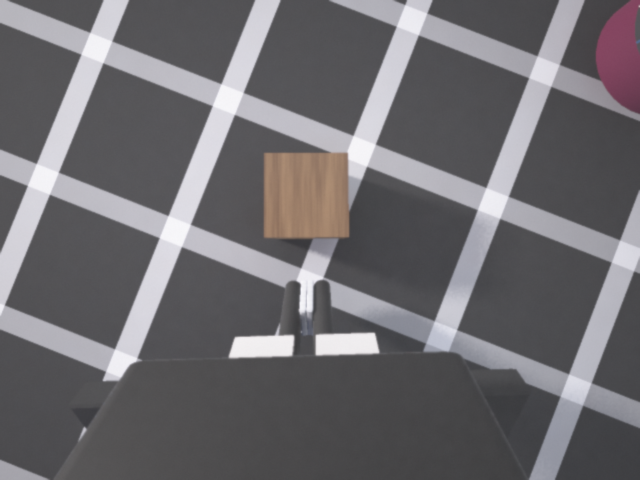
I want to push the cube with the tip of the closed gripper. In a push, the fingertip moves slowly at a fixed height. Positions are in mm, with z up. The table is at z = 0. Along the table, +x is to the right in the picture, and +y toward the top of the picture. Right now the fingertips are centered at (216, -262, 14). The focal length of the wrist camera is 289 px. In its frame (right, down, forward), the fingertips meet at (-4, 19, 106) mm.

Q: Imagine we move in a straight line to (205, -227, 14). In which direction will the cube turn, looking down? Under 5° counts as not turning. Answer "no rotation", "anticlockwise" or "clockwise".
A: clockwise

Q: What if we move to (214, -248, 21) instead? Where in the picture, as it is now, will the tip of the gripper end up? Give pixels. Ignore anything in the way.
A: (300, 255)
